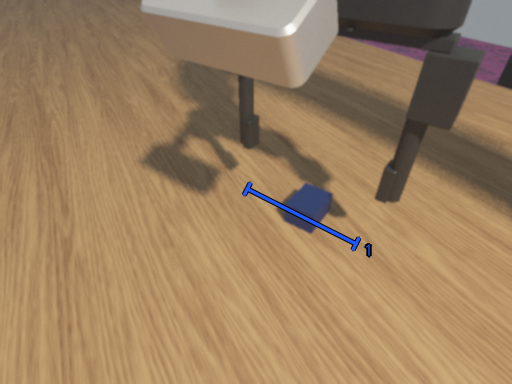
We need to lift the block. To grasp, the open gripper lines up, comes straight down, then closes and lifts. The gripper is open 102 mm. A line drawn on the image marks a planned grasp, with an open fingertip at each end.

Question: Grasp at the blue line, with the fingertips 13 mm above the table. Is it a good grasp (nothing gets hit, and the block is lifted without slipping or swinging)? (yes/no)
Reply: yes
